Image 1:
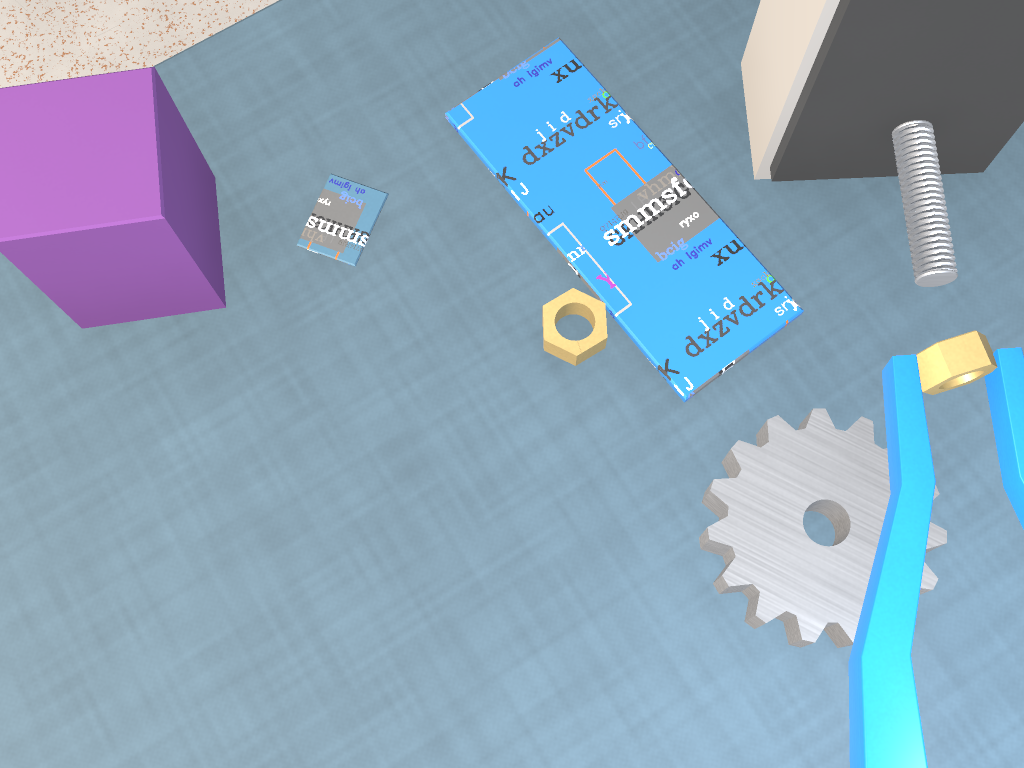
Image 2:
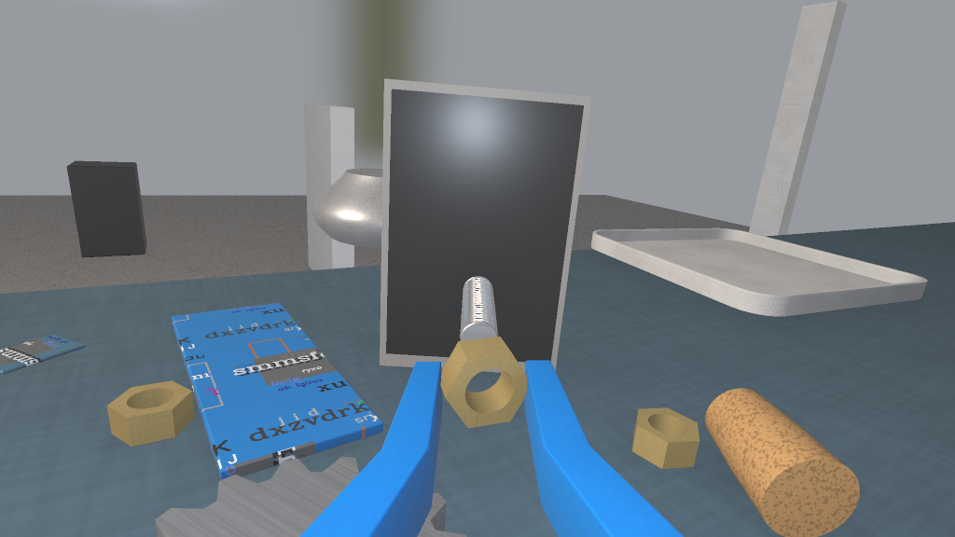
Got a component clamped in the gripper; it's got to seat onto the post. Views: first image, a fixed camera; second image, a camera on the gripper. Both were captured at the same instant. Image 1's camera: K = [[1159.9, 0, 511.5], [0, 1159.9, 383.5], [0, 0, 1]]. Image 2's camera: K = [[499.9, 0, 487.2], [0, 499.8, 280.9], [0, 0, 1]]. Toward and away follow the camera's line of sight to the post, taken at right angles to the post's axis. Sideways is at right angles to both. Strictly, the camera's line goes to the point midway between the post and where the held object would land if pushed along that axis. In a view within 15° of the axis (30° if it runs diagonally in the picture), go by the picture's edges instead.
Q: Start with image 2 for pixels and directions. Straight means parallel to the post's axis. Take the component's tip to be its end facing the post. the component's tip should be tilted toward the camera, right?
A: no

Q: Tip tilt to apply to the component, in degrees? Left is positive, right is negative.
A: -14.2°

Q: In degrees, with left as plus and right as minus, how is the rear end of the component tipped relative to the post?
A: -14.2°

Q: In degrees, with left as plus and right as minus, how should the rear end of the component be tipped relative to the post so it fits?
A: +14.2°
